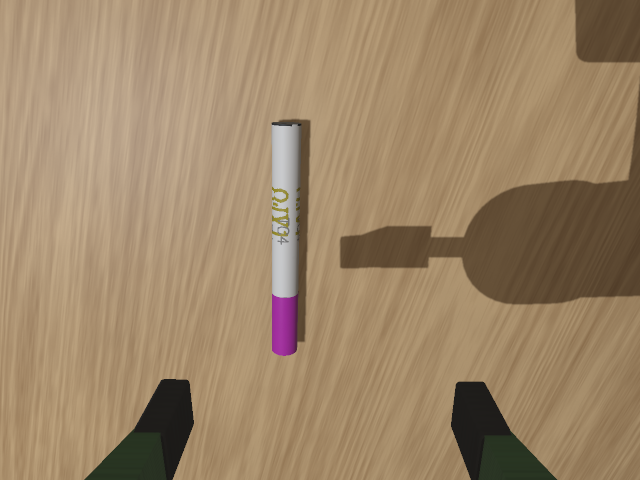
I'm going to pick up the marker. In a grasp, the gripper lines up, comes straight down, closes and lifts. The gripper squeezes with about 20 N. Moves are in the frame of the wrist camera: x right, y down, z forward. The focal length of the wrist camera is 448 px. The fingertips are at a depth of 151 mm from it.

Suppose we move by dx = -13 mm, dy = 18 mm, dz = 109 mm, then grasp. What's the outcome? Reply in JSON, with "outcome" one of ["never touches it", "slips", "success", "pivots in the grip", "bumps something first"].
{"outcome": "never touches it"}

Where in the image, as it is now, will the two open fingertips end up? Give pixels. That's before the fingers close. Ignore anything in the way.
(223, 364) and (374, 365)

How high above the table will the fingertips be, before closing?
34 mm

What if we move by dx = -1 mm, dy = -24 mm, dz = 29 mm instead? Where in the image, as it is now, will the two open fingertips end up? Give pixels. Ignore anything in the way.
(210, 317) and (429, 319)

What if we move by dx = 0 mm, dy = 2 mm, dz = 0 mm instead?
(192, 408) and (452, 410)

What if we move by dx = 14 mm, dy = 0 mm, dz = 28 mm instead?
(247, 376) and (467, 378)

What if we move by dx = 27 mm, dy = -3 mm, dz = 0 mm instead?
(272, 392) and (533, 394)
